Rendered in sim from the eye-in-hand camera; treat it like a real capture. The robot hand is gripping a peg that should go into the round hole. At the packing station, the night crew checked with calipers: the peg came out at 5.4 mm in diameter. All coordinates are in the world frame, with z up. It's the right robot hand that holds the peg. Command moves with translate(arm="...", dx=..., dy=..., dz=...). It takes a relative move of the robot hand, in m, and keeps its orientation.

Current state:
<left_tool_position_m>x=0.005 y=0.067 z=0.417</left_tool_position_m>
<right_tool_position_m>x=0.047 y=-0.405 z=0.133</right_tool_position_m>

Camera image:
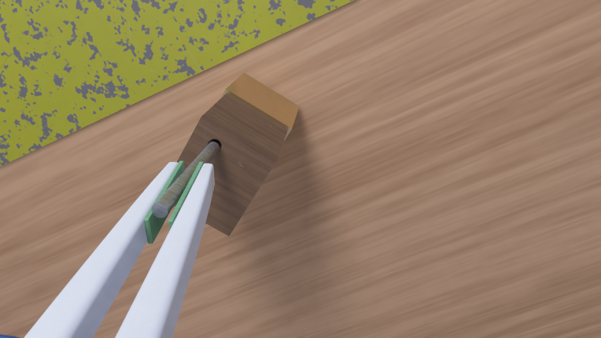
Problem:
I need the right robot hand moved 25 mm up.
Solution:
translate(arm="right", dx=0.000, dy=0.000, dz=0.025)
